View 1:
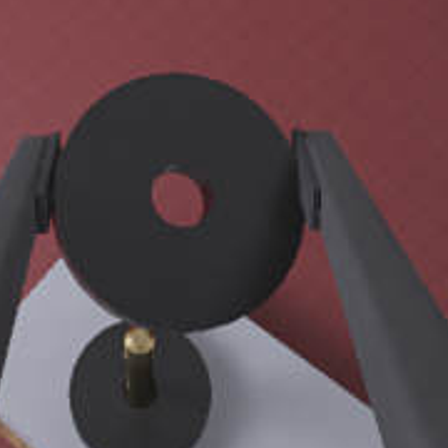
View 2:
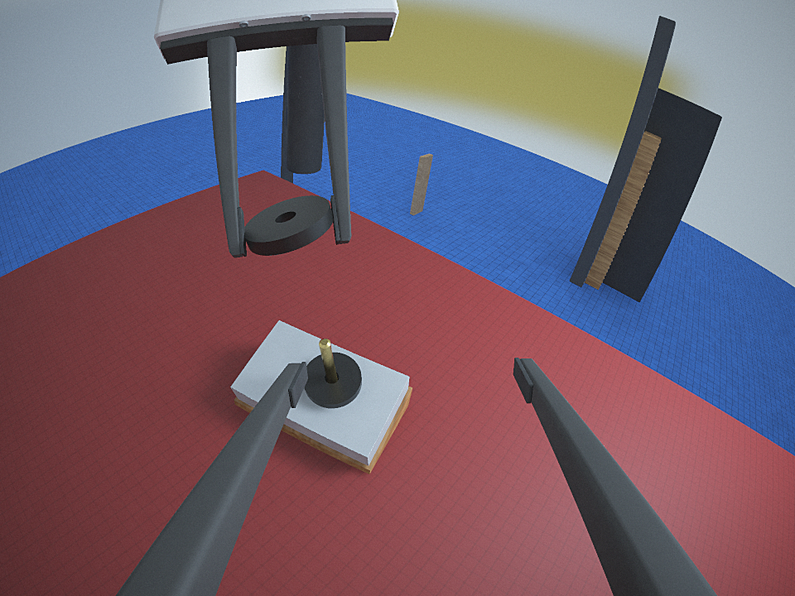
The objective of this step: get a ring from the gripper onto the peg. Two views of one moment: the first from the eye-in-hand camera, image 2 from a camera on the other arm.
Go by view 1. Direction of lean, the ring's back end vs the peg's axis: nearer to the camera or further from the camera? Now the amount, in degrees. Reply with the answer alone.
16 degrees nearer
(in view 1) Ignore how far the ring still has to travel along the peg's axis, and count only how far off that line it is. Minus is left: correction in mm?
-6.3 mm
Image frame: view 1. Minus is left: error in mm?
6.3 mm
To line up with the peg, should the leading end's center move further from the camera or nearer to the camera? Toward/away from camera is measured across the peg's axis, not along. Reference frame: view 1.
further
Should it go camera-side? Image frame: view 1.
No.
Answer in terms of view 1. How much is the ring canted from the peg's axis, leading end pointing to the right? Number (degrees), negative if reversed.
-10
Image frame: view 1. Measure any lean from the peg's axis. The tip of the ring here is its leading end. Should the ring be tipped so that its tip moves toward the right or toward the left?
Its tip should move toward the right.
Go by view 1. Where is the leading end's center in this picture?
[174, 202]
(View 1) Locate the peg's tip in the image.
[139, 337]
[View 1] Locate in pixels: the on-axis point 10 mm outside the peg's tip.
[139, 324]
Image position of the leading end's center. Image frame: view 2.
[290, 230]
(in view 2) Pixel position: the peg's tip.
[324, 342]
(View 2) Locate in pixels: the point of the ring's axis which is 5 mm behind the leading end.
[287, 221]
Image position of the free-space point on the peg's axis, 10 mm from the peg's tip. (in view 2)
[322, 333]
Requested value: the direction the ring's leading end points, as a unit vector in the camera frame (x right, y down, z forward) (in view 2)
[0.19, 0.77, 0.61]
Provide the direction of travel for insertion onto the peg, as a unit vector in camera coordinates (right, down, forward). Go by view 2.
[-0.03, 0.62, 0.79]
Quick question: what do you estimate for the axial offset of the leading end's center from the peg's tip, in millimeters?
90.0
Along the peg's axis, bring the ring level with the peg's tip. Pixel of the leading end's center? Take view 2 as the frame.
[313, 335]
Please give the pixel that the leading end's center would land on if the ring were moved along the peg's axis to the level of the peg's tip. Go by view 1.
[164, 362]
